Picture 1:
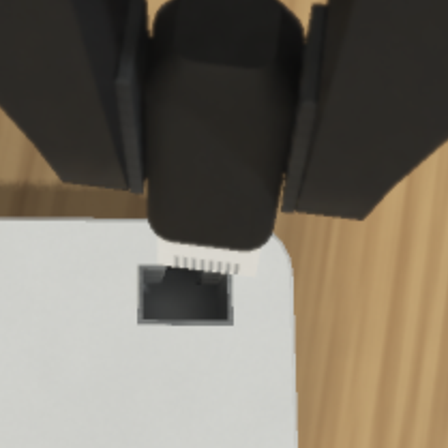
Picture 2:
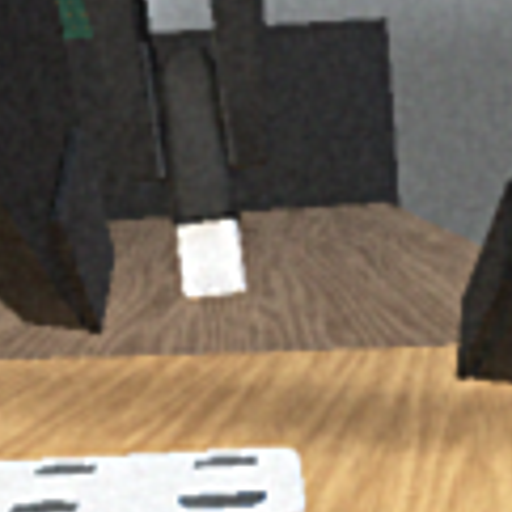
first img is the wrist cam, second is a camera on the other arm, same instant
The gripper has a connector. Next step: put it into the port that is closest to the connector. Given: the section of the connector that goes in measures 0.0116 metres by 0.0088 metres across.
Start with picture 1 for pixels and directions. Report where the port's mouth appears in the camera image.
[185, 294]
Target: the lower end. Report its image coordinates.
[209, 245]
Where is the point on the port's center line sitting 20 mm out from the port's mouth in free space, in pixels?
[196, 274]
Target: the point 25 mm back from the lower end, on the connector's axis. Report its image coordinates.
[216, 157]
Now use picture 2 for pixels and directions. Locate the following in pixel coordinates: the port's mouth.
[225, 462]
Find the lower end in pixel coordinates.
[215, 293]
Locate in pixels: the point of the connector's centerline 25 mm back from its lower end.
[202, 177]
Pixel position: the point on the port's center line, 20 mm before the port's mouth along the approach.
[219, 370]
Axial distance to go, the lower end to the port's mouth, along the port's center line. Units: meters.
0.0362 m
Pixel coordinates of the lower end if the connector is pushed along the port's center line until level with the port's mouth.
[226, 460]
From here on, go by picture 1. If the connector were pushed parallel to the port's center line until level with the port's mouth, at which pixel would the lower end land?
[187, 288]
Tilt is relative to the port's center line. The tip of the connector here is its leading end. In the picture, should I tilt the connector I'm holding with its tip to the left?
Yes
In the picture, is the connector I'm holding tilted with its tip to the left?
No
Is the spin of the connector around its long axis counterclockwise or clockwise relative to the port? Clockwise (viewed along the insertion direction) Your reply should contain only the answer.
clockwise
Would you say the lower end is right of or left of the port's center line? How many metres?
right, 0.0003 m
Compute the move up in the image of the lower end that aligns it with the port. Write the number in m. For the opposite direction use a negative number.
-0.0010
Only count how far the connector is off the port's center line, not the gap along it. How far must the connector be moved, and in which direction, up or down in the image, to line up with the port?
1.0 mm down
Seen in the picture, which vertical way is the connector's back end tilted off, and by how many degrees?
Up, 11°
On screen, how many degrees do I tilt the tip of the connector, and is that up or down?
11°, up
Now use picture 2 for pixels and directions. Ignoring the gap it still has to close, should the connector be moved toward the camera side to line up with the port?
Yes
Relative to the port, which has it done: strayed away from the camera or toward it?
away
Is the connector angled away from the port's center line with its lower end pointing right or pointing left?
right
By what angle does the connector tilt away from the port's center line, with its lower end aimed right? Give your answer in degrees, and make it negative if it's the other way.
3
